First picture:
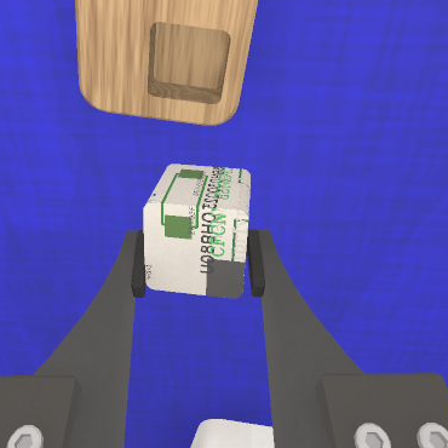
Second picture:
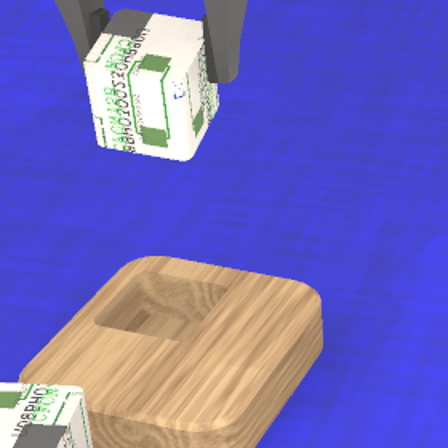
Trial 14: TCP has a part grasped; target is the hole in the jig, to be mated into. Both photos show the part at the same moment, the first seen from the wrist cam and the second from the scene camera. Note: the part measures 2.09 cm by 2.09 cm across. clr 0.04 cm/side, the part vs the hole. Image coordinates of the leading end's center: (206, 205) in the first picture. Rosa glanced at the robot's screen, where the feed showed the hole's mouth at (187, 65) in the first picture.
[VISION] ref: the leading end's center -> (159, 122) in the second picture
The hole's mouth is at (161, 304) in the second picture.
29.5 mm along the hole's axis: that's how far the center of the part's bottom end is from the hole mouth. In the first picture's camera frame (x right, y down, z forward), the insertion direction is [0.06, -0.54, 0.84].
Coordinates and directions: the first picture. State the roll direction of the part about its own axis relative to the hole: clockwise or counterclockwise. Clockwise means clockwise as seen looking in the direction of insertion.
counterclockwise
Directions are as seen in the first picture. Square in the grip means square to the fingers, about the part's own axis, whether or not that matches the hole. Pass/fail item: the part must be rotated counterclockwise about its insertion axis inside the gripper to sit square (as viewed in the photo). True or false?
True
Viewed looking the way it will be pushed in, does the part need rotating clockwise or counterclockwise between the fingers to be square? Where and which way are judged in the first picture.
counterclockwise
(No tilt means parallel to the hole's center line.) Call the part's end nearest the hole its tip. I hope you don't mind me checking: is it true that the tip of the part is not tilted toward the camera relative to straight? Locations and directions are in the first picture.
Yes
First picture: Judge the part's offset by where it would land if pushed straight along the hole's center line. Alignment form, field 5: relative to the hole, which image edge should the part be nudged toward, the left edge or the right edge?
Left edge
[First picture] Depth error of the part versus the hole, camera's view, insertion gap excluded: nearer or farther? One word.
farther
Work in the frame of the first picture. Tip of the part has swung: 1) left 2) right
2
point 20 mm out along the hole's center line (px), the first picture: (180, 94)
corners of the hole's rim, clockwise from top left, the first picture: (150, 20), (232, 31), (220, 105), (146, 95)
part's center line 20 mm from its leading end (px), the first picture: (194, 249)
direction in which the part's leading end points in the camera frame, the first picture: [0.14, -0.35, 0.93]
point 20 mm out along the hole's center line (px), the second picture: (151, 224)
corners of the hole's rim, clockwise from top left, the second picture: (140, 269), (231, 286), (184, 342), (89, 323)
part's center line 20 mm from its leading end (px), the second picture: (149, 48)
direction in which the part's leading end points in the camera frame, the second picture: [-0.07, 0.70, 0.71]
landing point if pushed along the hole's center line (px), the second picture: (173, 238)
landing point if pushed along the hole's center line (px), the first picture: (211, 144)
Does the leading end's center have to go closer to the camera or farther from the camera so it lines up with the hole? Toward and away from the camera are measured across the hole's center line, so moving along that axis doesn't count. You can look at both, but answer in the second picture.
closer
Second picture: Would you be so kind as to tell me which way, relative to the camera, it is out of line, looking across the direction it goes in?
Away from the camera
